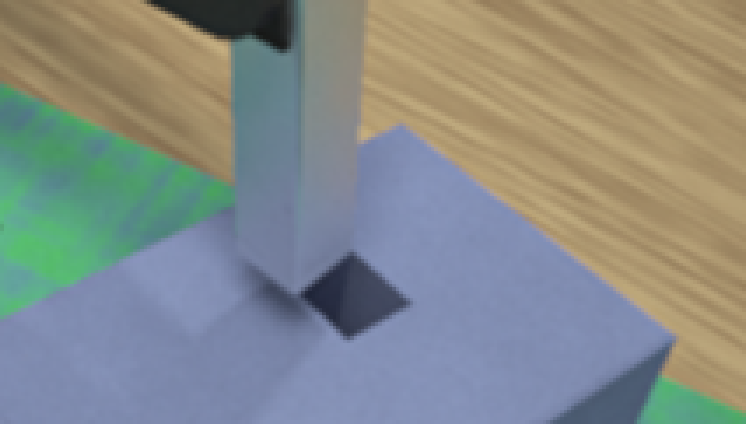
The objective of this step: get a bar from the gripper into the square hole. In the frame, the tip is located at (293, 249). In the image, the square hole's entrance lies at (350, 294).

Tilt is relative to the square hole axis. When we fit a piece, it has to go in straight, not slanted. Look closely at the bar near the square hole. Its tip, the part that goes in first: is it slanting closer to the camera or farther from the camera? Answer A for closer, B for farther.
B
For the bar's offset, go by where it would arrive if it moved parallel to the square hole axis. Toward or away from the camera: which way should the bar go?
Away from the camera
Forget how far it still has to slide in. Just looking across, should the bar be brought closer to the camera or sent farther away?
farther away
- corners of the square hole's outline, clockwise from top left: (288, 285), (353, 251), (413, 304), (347, 341)
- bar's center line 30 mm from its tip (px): (296, 57)
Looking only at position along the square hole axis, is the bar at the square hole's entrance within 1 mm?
no
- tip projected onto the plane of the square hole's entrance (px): (284, 303)
